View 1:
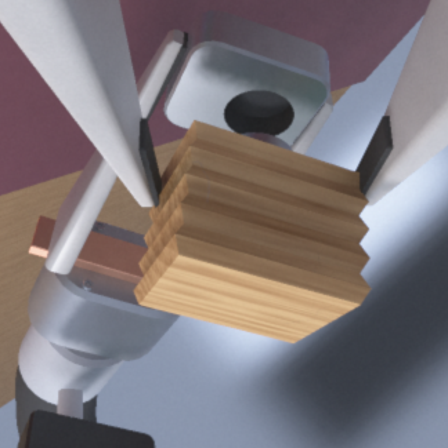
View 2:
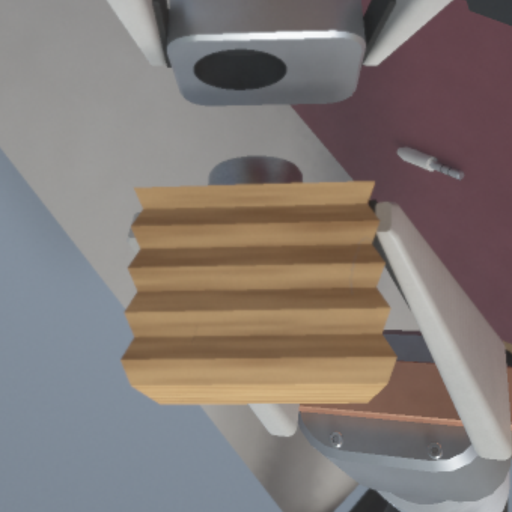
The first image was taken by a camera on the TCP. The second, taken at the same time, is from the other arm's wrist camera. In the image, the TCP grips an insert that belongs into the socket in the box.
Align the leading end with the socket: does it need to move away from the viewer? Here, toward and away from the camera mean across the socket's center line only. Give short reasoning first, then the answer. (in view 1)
View 1: leading end at (257, 155), socket at (258, 115)
View 2: leading end at (255, 173), socket at (240, 70)
Let g be the gap along the axis, d the offset away from view 1's camera, and s the offset to the right in view 1
s ≈ 0.0 mm
In view 1 it looks 12.1 mm out along the axis: 0.72 g + 0.69 d = 12.1
In view 2 it looks 25.7 mm out along the axis: 0.9 g - 0.39 d + 0.19 s = 25.7
Solving: g = 24.9 mm, d = -8.4 mm
So: Yes
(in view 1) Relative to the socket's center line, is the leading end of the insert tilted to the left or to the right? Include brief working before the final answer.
Leading end at (257, 155)
30 mm back along its center line: (249, 240)
If it were straight, that would be at (254, 237)
The difference has a component of 4.9 px to the left
At about 3.58 px/mm, that's 4.9 / 3.58 = 1.4 mm
Its rear end leans asin(1.4 / 30) = 3° that way, so its leading end points to the right
So: Right
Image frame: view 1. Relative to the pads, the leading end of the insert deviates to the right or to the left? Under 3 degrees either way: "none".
Right
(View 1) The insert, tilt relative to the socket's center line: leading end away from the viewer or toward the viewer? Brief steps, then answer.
If it were straight, the insert would be seen about 50° from end-on
It's seen about 54° from end-on
Its rear end leans 54 - 50 = 4° away from the viewer, so its leading end points toward the viewer
So: Toward
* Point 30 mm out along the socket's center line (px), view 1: (256, 184)
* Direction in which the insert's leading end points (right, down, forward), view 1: [0.14, -0.84, 0.53]
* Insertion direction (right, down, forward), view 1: [0.09, -0.80, 0.59]
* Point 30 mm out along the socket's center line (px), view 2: (240, 185)
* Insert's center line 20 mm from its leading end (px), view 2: (257, 254)
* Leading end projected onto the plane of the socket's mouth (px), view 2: (254, 83)
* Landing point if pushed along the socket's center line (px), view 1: (259, 97)
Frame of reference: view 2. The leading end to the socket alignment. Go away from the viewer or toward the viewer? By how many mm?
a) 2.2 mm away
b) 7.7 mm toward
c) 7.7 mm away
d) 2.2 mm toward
b
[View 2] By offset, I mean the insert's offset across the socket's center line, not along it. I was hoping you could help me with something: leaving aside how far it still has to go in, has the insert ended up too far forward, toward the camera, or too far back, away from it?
back
